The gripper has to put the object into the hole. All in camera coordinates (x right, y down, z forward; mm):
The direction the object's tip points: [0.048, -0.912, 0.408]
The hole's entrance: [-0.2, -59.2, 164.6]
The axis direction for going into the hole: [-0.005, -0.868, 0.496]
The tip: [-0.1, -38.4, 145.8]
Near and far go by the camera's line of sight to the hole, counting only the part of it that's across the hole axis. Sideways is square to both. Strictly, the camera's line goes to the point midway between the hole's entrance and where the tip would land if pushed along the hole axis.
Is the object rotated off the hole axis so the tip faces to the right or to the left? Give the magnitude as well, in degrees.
3 degrees right
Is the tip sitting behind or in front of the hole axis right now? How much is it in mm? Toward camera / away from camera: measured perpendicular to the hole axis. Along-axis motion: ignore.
6 mm in front
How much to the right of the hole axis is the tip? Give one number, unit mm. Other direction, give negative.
0
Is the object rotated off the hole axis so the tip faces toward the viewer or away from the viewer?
toward
